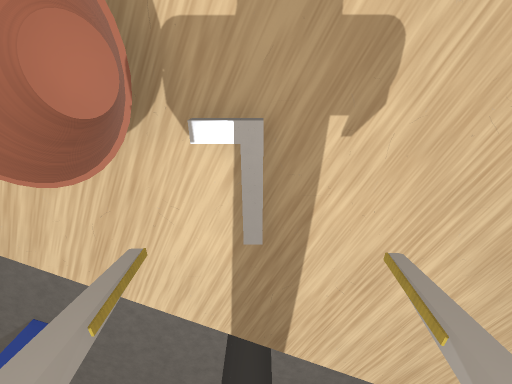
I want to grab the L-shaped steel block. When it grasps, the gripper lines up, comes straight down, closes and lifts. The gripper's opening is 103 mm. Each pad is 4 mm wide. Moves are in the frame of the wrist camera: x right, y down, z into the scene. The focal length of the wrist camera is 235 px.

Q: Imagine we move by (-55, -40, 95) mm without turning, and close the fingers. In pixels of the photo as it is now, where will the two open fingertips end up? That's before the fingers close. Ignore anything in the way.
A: (134, 175) and (256, 177)

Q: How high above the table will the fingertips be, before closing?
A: 4 mm

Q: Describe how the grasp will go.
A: A finger hits the L-shaped steel block on the way in.
